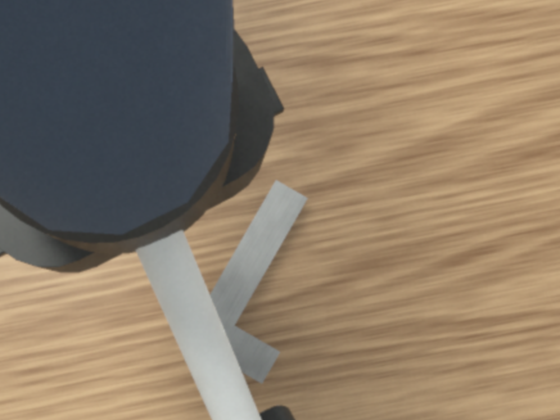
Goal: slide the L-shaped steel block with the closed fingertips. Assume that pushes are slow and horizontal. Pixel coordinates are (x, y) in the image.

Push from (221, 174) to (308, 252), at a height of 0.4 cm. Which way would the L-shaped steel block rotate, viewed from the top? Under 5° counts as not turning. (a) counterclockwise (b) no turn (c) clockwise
c
